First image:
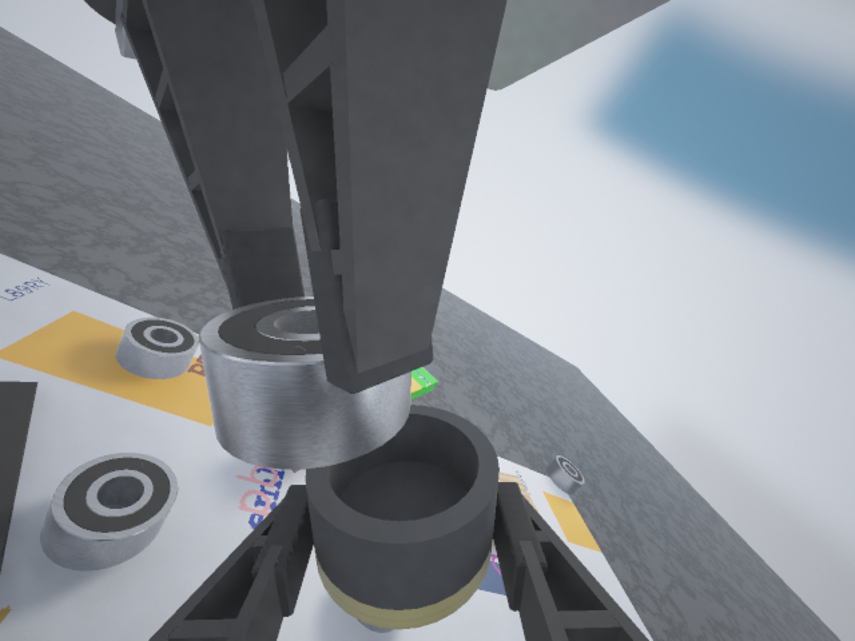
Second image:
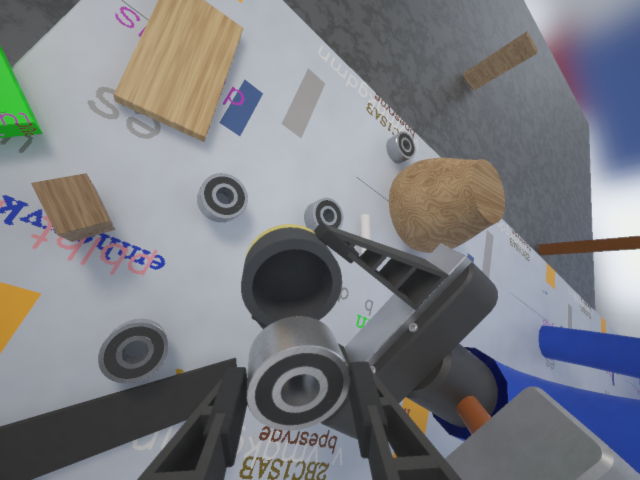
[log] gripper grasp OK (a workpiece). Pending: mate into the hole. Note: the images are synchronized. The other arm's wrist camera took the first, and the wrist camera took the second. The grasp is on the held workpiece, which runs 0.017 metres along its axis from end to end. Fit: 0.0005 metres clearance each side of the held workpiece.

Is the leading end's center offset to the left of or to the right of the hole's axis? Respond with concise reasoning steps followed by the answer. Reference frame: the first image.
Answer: Leading end at (319, 404), hole at (403, 456)
Gap along the axis ≈ 21.3 mm
Pushed straight in, it lands at (328, 490)
Its miss has a component of 76.8 px to the left
Scale that way ≈ 4.47 px/mm
Offset = 76.8 / 4.47 = 17.2 mm
Answer: Left

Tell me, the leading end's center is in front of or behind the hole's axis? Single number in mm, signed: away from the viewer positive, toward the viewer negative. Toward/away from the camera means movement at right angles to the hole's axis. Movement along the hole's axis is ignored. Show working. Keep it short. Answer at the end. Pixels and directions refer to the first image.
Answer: The first image: leading end at (319, 404), hole at (403, 456)
The second image: leading end at (294, 355), hole at (293, 286)
Let g be the gap along the axis, d the offset away from the first image's camera, and s the offset to the right in the first image
s ≈ -17.2 mm
In the first image it looks 10.0 mm out along the axis: 0.76 g + 0.64 d + 0.08 s = 10.0
In the second image it looks 26.0 mm out along the axis: 0.49 g - 0.57 d - 0.66 s = 26.0
Solving: g = 21.2 mm, d = -7.4 mm
Answer: -7.4

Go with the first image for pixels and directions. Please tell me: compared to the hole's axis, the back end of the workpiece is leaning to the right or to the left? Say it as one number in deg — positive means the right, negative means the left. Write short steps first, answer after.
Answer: Leading end at (319, 404)
10 mm back along its center line: (316, 357)
If it were straight, that would be at (314, 357)
The difference has a component of 2.1 px to the right
At about 5.66 px/mm, that's 2.1 / 5.66 = 0.4 mm
Its back end leans asin(0.4 / 10) = 2° that way, so its leading end points to the left
Answer: 2

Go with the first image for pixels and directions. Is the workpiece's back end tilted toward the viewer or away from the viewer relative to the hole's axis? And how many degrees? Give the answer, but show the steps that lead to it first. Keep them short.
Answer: If it were straight, the workpiece would be seen about 59° from end-on
It's seen about 59° from end-on
Its back end leans 59 - 59 = 0°
Answer: 0°

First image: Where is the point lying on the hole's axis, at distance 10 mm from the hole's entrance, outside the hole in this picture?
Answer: (403, 421)

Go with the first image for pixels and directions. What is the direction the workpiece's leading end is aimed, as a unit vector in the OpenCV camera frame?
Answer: [-0.05, 0.95, 0.32]

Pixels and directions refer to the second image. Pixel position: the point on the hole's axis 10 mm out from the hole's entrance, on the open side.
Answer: (296, 298)

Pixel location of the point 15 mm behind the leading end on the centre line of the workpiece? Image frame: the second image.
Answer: (299, 385)

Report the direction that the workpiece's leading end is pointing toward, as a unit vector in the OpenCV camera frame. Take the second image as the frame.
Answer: [-0.21, -0.29, 0.93]

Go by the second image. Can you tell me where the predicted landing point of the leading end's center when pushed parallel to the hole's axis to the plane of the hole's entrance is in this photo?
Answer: (289, 322)

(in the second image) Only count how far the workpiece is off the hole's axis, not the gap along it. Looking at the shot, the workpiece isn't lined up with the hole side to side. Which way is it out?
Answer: Left
